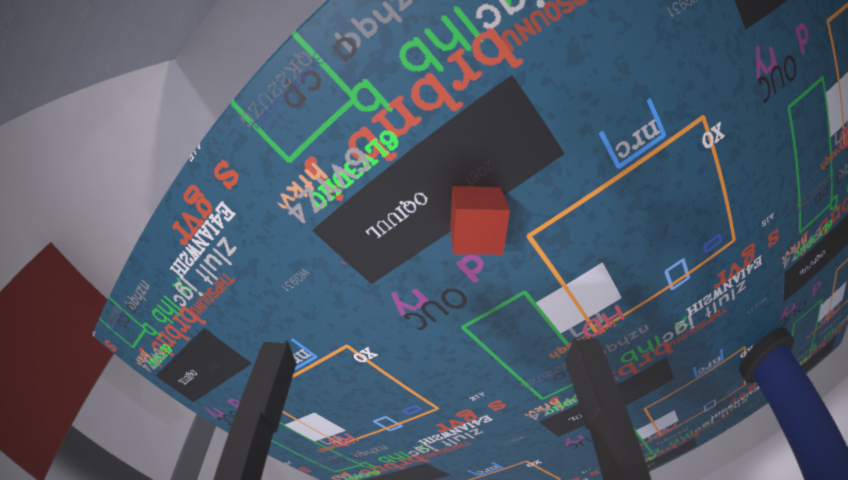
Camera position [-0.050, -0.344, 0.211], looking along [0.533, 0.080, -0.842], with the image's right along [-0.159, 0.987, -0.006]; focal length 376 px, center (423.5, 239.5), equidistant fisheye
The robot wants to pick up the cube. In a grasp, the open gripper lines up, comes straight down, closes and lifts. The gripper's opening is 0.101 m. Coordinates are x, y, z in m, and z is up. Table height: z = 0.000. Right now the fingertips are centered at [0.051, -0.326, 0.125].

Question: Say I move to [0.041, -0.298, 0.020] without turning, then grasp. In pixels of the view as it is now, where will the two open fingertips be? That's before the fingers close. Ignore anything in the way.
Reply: [391, 205] and [563, 204]

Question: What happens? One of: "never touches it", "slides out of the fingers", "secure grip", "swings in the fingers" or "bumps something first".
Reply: secure grip
